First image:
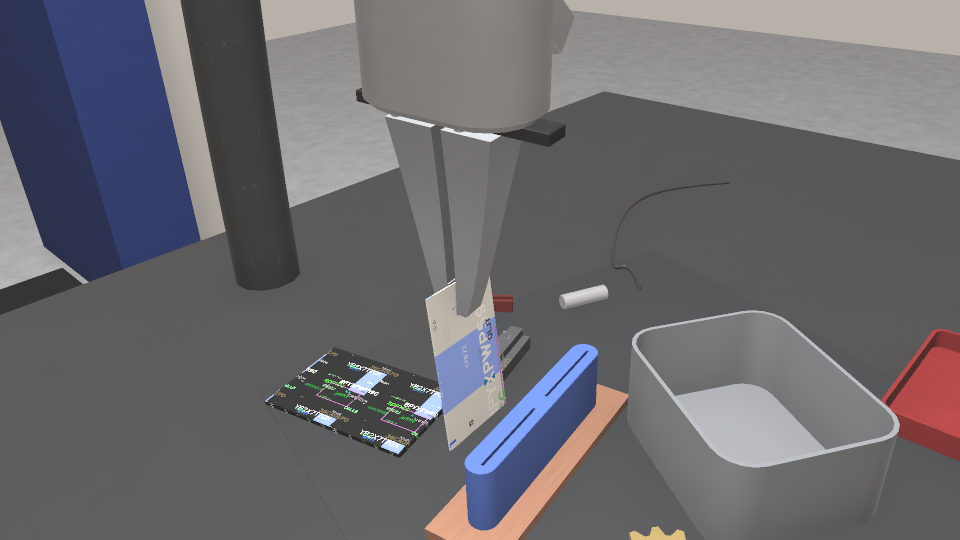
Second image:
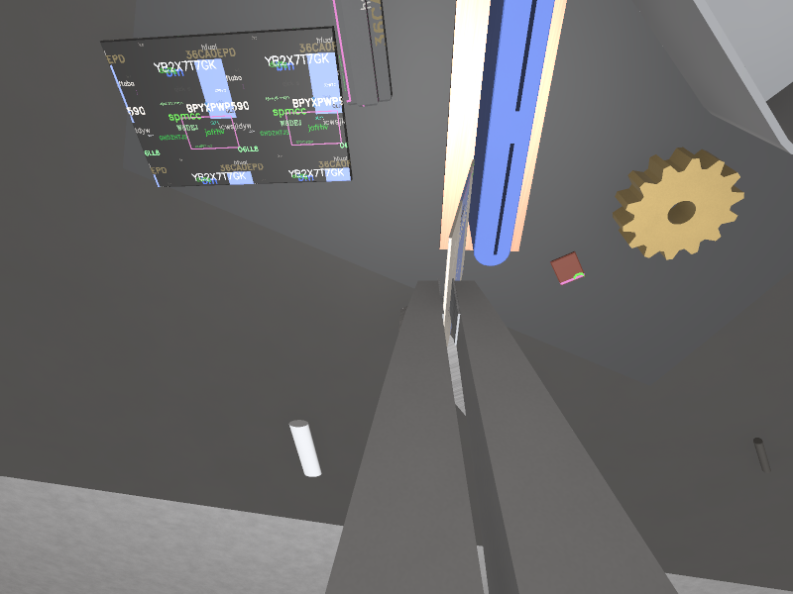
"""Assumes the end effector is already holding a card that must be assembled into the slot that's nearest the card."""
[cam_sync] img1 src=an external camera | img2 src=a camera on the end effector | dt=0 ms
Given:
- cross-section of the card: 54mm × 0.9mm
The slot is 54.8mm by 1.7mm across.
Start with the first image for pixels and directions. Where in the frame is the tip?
(479, 426)
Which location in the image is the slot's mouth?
(509, 435)
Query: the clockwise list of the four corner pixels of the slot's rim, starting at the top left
(532, 408), (535, 409), (483, 465), (481, 464)
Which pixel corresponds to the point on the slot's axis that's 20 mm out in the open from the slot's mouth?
(508, 406)
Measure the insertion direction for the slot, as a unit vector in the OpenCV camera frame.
[0.04, 0.88, 0.47]
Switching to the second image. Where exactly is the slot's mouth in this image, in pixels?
(503, 203)
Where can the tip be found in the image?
(467, 218)
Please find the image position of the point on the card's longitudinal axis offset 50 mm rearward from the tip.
(456, 267)
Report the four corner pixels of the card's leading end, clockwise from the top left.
(472, 162), (474, 162), (463, 267), (461, 267)
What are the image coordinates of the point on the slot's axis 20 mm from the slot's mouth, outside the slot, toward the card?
(509, 223)
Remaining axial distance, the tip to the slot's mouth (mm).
3.9 mm
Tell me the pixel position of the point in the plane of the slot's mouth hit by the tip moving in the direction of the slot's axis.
(466, 214)
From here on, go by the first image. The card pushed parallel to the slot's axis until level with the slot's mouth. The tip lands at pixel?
(479, 431)
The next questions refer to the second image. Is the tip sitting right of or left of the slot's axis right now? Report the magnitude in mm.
Left, 17.0 mm
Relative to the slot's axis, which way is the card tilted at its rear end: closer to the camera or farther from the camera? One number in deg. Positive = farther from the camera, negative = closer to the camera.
-8
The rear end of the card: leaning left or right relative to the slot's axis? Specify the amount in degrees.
Left, 7°
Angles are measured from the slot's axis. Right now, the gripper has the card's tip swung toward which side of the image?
Right
